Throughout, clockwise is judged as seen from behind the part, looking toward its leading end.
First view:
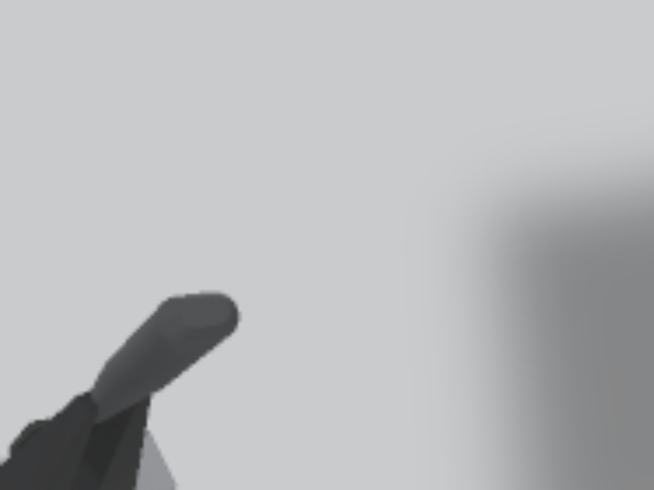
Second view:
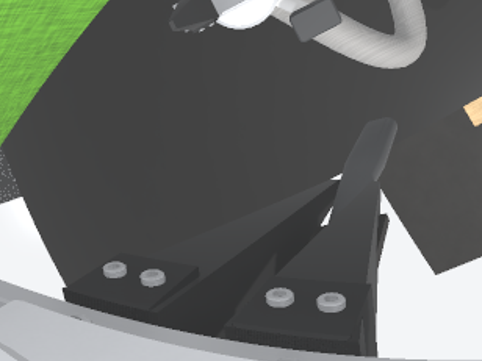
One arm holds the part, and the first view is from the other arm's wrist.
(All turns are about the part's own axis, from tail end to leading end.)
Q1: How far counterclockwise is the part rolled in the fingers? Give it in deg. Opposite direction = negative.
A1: 14
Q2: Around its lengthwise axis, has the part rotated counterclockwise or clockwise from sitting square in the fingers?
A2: counterclockwise
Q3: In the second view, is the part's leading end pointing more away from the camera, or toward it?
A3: away
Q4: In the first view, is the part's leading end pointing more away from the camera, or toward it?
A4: toward
